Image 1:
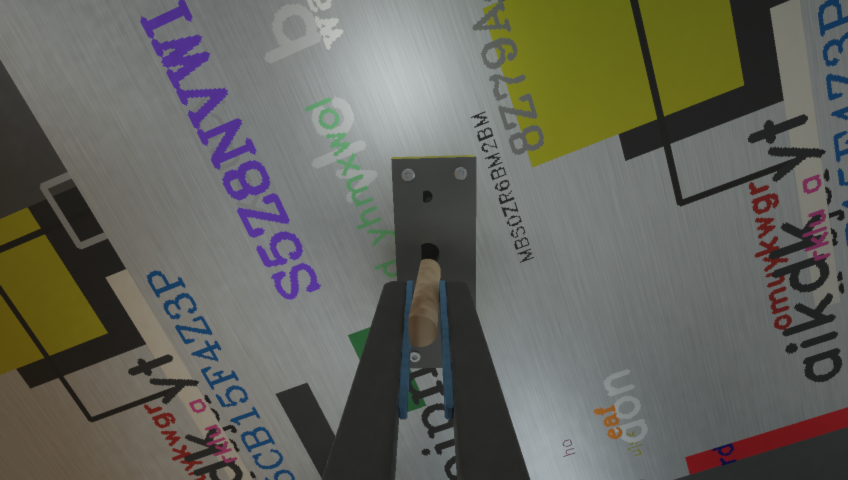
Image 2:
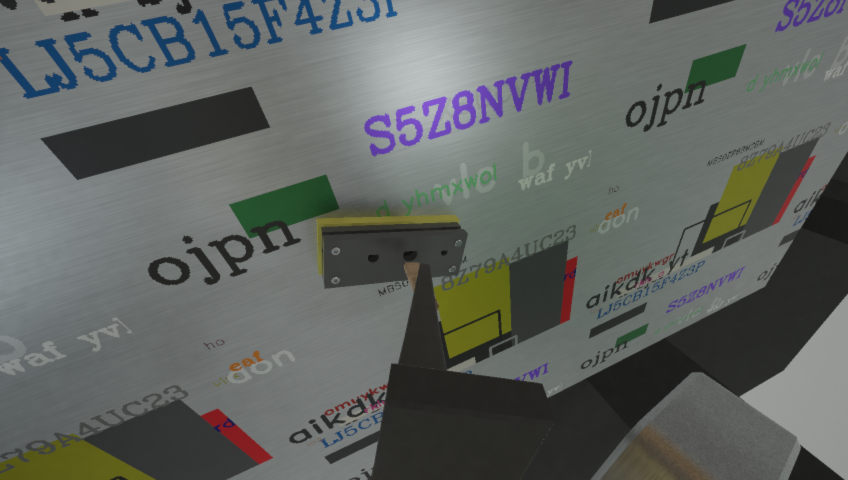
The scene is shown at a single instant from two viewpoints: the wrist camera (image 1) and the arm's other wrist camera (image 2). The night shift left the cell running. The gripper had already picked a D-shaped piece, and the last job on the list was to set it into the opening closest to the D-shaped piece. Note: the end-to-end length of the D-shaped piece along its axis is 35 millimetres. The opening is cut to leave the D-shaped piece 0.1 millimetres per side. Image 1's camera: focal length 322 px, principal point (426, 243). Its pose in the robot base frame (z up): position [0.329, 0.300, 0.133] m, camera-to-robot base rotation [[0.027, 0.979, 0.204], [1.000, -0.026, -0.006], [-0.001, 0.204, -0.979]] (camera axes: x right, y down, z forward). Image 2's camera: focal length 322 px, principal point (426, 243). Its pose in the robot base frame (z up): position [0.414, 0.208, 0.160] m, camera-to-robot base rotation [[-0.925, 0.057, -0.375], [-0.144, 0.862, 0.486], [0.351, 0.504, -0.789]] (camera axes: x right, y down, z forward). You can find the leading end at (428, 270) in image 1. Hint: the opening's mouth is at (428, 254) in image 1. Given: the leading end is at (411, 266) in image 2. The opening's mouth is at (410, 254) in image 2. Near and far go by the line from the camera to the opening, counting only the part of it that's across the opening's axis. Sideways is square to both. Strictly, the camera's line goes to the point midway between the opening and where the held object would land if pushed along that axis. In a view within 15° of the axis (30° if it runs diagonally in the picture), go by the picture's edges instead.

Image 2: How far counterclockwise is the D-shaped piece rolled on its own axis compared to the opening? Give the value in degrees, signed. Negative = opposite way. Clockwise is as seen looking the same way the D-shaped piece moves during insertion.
-2

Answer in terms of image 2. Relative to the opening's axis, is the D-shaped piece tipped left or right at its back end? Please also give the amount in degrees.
left, 3 degrees

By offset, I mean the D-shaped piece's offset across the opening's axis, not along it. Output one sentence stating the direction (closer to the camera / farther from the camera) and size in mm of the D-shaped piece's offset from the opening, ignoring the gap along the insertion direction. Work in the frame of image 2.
The D-shaped piece is 1.5 mm closer to the camera.

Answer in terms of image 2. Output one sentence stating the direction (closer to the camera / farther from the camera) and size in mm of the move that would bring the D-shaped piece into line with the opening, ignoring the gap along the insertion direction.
Move it 1.5 mm farther from the camera.

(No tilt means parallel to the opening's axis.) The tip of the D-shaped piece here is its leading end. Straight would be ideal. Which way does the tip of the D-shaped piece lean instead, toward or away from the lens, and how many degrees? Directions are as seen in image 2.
Away from the lens, 7°

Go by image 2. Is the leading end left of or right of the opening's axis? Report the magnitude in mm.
left, 2.4 mm

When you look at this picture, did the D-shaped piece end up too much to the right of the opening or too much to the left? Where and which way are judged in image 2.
left
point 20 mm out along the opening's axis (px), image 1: (428, 270)
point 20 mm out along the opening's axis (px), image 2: (422, 276)
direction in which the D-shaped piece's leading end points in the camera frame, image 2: [-0.26, -0.45, 0.86]
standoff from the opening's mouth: 10.7 mm
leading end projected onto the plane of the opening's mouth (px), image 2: (405, 255)
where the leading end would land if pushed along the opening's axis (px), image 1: (427, 261)
